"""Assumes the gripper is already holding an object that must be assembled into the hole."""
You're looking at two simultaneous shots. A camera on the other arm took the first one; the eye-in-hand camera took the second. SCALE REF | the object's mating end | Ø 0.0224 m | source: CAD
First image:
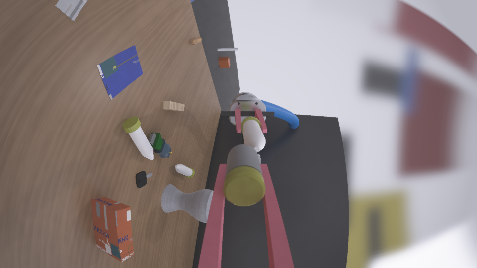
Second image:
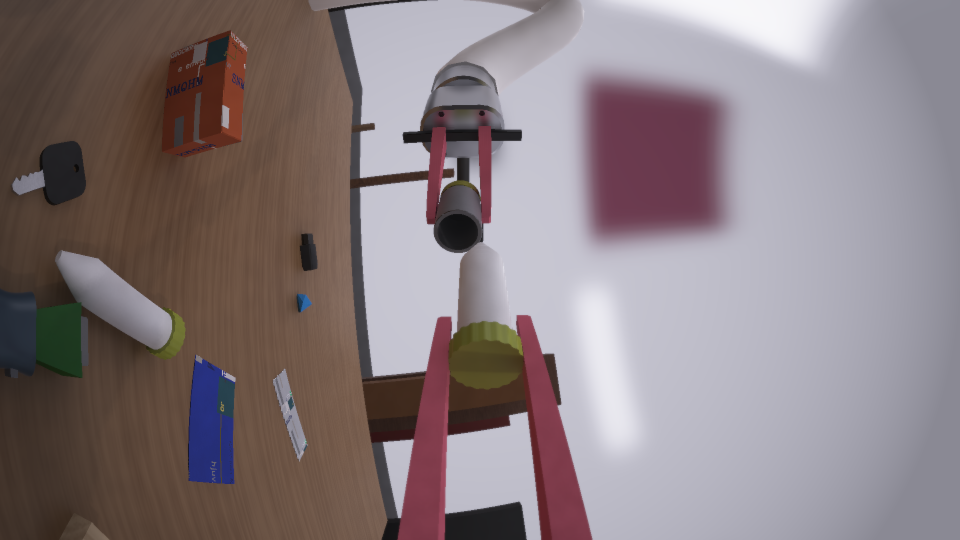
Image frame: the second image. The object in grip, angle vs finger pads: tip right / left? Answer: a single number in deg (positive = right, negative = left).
0

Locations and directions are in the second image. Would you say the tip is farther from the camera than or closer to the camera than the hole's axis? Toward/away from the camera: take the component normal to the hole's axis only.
farther

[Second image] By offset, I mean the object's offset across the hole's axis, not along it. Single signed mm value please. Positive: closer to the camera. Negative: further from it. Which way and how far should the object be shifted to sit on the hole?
6
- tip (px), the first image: (256,149)
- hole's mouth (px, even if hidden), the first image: (242,158)
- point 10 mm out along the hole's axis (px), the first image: (242,154)
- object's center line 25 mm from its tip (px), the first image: (254,140)
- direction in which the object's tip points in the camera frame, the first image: [0.00, 0.29, -0.96]
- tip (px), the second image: (480,246)
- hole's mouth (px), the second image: (457,232)
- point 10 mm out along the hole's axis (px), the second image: (457,240)
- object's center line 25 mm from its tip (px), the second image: (481,271)
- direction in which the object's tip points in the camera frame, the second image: [-0.02, -0.54, 0.84]
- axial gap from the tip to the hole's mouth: 5 mm
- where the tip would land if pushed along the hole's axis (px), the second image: (480,242)
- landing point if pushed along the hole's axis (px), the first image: (257,151)

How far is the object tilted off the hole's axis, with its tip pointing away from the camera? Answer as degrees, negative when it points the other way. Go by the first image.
0

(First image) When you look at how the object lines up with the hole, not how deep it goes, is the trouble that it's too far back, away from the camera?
No

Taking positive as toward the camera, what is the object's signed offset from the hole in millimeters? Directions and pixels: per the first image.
+5 mm

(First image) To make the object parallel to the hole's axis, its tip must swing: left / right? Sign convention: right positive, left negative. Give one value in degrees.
0
